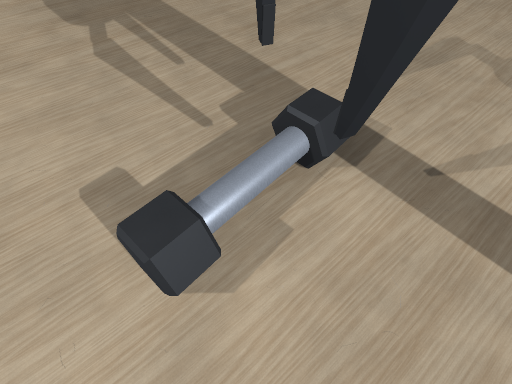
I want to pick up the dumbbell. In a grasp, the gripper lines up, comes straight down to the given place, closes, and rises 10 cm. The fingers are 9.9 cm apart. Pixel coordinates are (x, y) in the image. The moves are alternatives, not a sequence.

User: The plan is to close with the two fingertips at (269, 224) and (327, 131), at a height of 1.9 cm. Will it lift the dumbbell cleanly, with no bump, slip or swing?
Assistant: No

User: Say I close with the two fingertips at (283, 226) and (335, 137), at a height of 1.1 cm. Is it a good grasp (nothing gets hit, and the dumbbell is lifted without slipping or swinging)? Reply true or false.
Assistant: false
